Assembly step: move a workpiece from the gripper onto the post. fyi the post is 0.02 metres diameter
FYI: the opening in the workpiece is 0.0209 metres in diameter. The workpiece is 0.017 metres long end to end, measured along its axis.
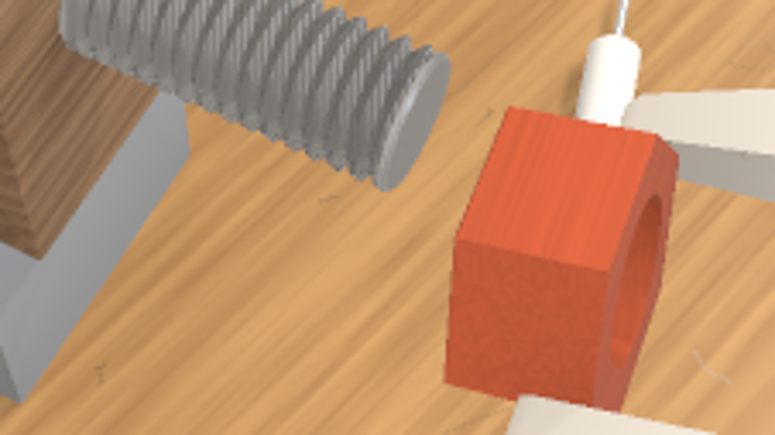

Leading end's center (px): (494, 250)
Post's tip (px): (419, 124)
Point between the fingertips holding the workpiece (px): (569, 271)
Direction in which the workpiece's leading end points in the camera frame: [-0.91, -0.22, 0.37]
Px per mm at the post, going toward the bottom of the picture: 7.9
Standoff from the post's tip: 17.3 mm
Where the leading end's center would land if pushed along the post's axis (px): (362, 191)
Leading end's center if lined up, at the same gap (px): (543, 179)
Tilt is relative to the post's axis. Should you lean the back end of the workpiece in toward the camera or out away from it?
away
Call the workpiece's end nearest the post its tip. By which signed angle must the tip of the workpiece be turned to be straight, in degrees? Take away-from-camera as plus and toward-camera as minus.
-7°
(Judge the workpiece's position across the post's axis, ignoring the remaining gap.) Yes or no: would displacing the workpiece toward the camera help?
No
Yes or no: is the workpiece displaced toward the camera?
Yes
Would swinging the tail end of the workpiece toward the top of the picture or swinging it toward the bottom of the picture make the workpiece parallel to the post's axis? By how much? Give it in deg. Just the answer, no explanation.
12° down
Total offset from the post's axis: 17.5 mm
